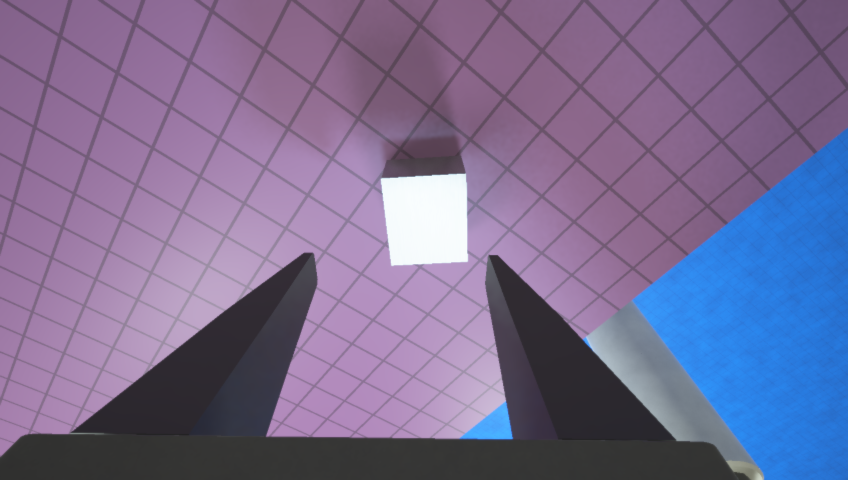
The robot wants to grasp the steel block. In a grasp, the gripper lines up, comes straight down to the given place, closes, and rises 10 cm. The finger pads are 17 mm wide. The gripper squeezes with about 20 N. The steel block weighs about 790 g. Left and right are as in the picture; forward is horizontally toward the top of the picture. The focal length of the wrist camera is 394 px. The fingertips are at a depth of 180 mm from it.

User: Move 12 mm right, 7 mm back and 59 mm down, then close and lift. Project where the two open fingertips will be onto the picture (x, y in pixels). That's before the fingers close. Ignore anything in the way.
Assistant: (361, 225) and (492, 226)

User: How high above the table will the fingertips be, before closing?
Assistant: 39 mm

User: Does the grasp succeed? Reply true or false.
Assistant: false
